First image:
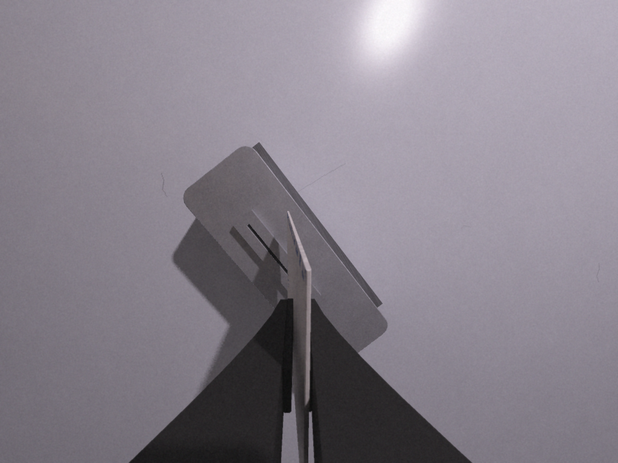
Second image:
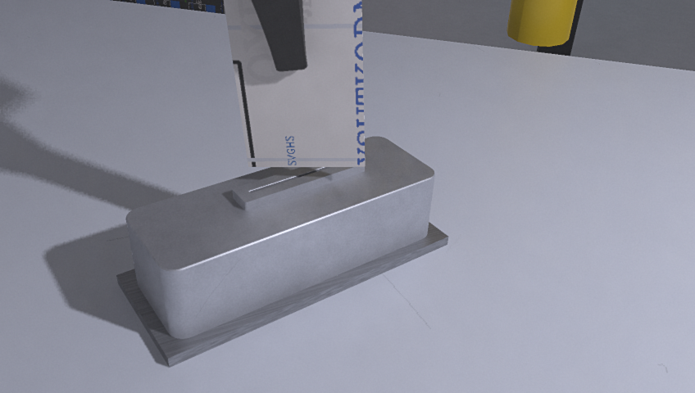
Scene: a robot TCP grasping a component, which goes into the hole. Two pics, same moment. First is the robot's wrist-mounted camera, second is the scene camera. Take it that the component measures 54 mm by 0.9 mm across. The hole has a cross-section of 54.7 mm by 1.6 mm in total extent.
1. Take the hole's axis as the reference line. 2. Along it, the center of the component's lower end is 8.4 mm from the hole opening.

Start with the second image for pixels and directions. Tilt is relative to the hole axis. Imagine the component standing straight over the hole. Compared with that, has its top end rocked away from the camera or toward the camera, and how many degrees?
Toward the camera, 3 degrees.
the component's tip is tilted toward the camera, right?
no
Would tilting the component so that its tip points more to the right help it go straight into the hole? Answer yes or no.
no
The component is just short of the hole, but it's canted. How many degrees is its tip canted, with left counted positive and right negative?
-4°
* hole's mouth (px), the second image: (301, 175)
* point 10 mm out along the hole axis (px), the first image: (277, 266)
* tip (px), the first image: (288, 260)
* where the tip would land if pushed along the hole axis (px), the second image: (306, 182)
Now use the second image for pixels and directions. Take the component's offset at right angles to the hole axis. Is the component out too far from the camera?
No
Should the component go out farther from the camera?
Yes
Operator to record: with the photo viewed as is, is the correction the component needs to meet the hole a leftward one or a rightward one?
Leftward
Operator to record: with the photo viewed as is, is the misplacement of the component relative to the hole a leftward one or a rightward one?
Rightward
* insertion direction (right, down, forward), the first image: [-0.07, -0.13, 0.99]
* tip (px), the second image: (306, 166)
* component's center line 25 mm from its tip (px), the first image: (290, 278)
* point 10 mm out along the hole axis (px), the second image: (301, 157)
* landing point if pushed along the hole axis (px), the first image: (288, 256)
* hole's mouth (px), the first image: (278, 262)
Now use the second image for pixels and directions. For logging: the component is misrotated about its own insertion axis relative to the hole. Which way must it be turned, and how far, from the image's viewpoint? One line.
counterclockwise 38 degrees
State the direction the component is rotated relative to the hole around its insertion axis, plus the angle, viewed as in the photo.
clockwise, 38°
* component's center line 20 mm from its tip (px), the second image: (303, 129)
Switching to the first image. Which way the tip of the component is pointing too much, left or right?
It points too much to the left.
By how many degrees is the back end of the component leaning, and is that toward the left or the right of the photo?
3°, toward the right.
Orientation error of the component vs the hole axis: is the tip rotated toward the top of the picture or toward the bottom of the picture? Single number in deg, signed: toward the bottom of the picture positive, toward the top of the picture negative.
-4
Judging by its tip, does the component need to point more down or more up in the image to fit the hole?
down
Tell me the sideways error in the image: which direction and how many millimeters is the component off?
Right, 5.8 mm
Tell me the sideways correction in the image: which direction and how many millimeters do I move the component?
Left, 5.8 mm
